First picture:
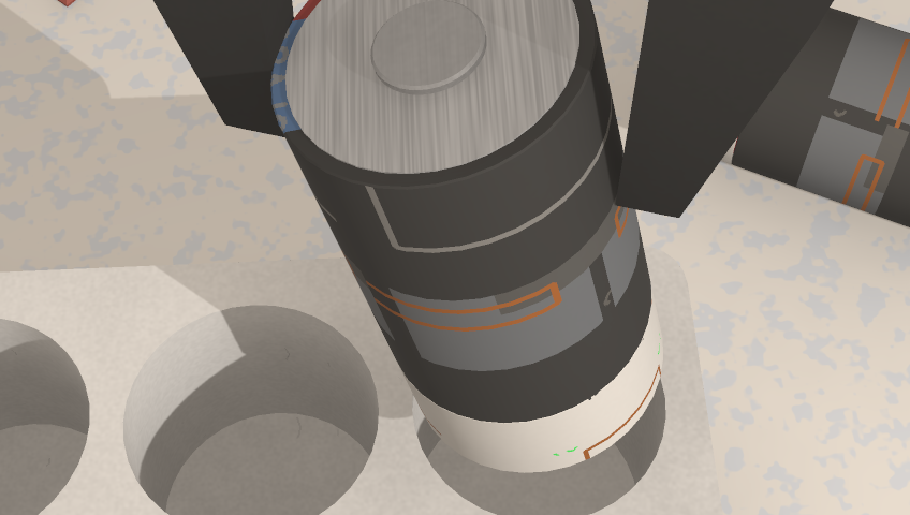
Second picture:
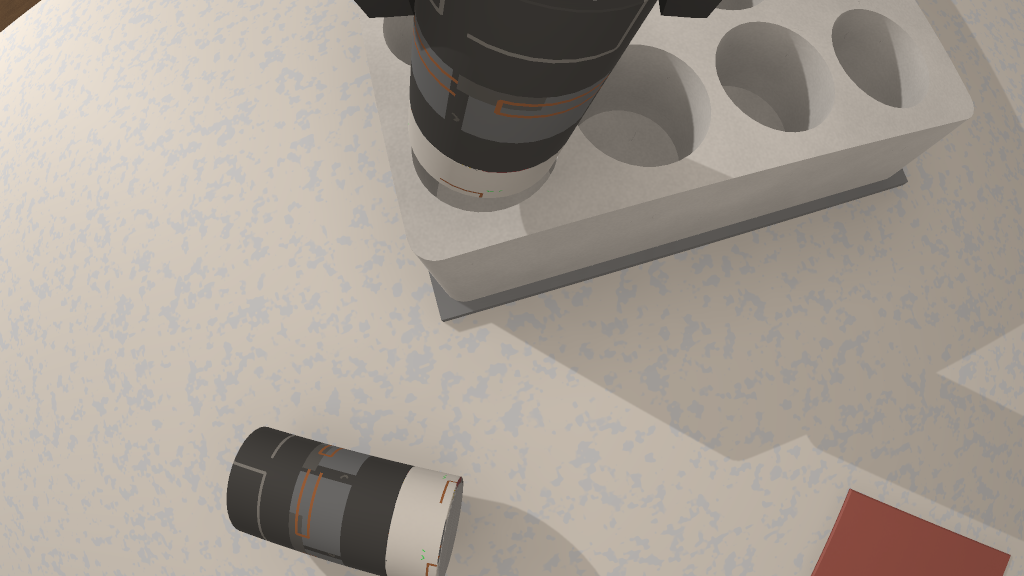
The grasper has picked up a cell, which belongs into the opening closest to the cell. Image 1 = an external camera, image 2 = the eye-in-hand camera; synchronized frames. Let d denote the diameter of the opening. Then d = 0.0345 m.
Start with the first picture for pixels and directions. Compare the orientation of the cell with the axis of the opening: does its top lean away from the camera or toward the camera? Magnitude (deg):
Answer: away, 1.3°

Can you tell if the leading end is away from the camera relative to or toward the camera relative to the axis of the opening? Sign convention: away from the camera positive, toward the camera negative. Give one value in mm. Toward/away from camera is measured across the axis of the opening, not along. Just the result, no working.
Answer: 1

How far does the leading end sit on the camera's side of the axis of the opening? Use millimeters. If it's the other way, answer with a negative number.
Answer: -1

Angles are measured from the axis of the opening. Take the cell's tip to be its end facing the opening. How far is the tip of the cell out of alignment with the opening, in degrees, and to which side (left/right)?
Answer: 13.0 degrees, right
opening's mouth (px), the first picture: [538, 402]
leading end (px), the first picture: [537, 359]
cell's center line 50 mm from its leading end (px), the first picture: [454, 120]
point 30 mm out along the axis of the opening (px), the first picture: [551, 292]
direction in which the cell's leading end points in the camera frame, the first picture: [0.22, 0.55, 0.81]
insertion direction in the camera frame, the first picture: [0.00, 0.52, 0.85]
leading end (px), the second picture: [485, 127]
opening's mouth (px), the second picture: [484, 142]
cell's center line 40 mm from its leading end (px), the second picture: [522, 10]
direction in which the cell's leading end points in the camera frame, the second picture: [-0.20, 0.21, 0.96]
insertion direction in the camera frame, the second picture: [0.02, 0.21, 0.98]
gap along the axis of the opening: 10 mm
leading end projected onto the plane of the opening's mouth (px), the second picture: [489, 147]
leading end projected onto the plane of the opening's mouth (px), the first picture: [533, 393]
